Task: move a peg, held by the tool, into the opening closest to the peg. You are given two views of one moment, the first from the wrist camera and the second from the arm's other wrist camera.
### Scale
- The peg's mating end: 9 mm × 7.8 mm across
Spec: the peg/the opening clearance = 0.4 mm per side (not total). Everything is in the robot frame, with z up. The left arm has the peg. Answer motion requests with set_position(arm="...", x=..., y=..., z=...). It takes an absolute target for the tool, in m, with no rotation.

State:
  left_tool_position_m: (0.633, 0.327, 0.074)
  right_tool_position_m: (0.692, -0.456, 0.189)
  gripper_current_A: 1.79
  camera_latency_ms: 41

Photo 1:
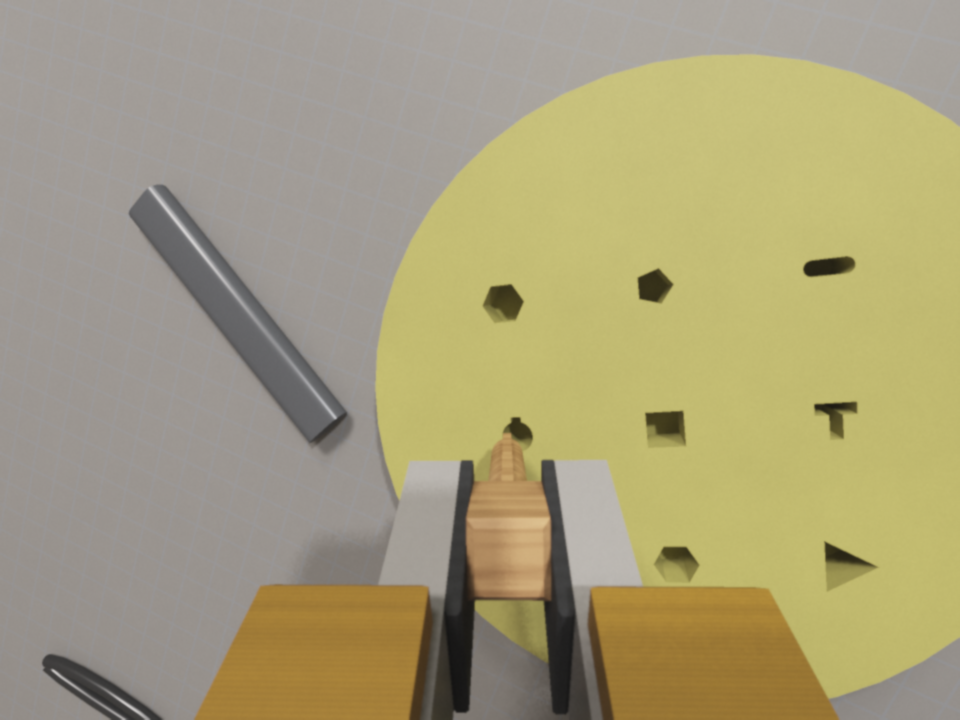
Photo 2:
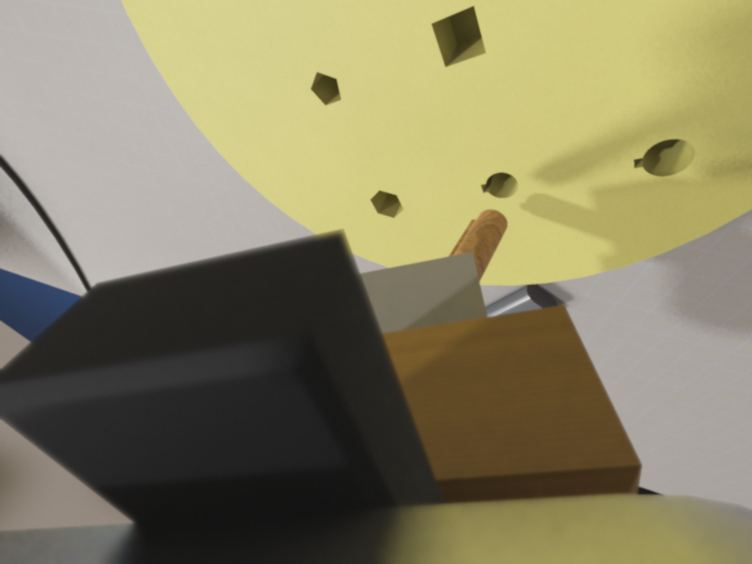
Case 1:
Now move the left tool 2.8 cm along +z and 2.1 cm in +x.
set_position(arm="left", x=0.654, y=0.327, z=0.102)
